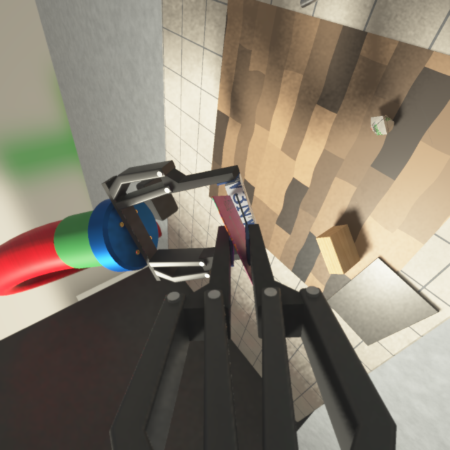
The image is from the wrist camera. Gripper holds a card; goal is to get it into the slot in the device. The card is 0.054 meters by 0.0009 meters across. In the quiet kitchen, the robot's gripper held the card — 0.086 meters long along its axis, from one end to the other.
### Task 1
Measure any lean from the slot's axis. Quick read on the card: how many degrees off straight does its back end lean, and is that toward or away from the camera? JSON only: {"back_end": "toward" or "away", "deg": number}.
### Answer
{"back_end": "toward", "deg": 21.8}
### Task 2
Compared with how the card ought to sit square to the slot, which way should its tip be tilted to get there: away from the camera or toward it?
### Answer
Toward it
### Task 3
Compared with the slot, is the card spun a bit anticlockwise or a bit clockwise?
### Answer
anticlockwise
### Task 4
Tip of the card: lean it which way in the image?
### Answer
Left
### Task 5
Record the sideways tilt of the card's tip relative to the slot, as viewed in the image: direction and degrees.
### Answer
Right, 3.2°
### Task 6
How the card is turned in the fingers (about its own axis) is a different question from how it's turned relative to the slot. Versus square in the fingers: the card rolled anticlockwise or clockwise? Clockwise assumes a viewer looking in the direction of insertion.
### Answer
anticlockwise
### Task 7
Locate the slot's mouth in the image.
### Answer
(246, 223)
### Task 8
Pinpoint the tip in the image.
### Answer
(243, 226)
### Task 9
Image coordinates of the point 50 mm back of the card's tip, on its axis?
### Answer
(239, 235)
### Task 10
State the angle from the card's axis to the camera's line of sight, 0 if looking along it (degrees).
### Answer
7.2°
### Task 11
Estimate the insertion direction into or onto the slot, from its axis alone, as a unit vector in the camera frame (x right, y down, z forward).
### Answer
[0.00, -0.46, 0.89]
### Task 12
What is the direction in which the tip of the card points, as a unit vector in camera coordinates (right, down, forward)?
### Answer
[0.11, -0.11, 0.99]
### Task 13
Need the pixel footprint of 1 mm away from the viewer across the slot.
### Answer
1.1
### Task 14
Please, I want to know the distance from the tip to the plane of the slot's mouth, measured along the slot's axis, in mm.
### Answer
10 mm
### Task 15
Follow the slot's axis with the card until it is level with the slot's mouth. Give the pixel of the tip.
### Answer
(243, 220)
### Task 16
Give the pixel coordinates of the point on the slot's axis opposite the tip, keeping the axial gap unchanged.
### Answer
(247, 228)
